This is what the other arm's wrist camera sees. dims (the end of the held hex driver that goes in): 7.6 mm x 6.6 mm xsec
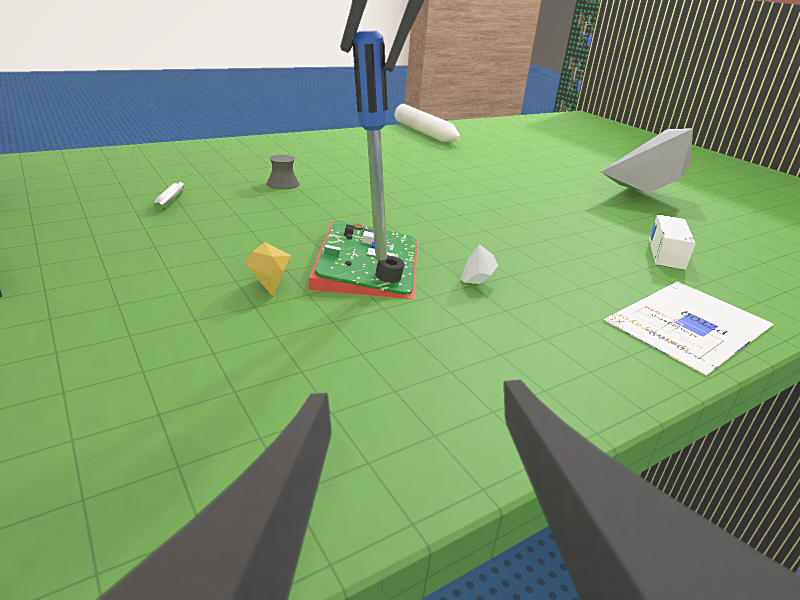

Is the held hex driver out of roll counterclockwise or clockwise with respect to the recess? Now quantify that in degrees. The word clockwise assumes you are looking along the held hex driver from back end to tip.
Can't tell exactly from this view: probably between 11 deg clockwise and 26 deg counterclockwise. I'd look again from closer, or from another side.
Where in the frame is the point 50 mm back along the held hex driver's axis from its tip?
(376, 177)
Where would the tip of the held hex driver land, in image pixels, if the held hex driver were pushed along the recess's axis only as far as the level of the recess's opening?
(380, 261)
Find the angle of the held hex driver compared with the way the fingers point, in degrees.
24 deg
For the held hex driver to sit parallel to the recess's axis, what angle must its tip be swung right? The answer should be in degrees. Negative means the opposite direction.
-14
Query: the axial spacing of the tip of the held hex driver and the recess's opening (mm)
2.3 mm
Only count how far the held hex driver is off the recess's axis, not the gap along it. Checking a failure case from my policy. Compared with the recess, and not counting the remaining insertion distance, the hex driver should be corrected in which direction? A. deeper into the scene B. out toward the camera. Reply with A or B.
A
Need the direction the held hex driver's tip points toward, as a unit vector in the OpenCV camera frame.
[0.04, 0.87, 0.50]
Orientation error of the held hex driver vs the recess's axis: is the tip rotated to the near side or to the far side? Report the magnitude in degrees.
0 deg
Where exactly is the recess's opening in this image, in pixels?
(391, 261)
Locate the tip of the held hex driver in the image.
(381, 258)
